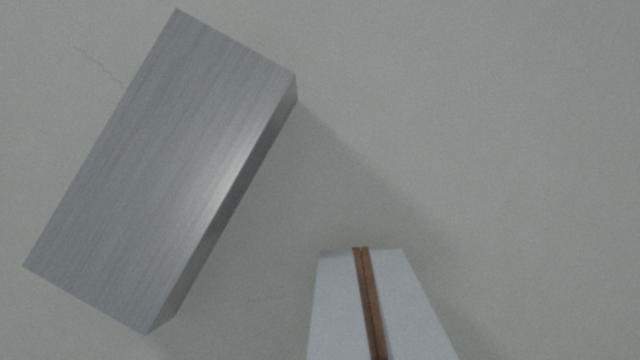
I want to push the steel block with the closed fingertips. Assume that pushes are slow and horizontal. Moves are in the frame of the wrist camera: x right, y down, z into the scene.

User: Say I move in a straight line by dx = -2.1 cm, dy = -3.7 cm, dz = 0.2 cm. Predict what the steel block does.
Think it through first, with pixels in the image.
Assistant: The push goes from [359, 272] to [260, 98].
In the image, it goes mostly up.
The center of mass is at [175, 174]. Projected to the push's height, it's at [182, 176].
The push's line passes right of the center of mass.
Pushing up, right of the center of mass, turns it counterclockwise.
Answer: It slides, and turns counterclockwise by about 25° (seen from above).

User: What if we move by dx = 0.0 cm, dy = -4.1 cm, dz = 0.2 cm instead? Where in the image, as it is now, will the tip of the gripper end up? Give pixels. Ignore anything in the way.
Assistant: [358, 78]
